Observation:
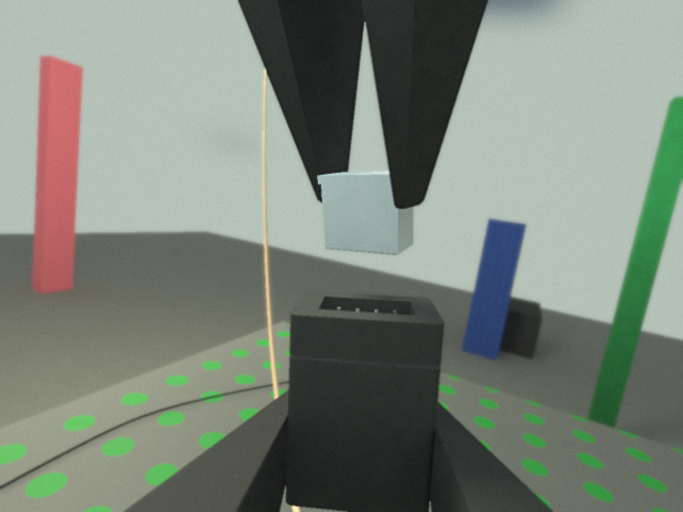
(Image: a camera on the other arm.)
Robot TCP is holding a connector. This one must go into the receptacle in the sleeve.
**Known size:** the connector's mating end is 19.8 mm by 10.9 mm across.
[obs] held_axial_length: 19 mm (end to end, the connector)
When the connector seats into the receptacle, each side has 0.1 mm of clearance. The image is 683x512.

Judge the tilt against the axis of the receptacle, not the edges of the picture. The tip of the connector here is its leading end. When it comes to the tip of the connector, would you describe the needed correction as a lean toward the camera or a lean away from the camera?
Toward

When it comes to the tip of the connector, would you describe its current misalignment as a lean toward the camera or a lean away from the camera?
Away

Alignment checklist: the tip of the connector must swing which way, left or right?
left

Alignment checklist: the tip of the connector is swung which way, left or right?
right

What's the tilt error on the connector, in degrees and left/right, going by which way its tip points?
5° right

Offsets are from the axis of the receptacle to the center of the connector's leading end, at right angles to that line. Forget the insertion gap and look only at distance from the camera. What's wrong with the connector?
Too far from the camera.
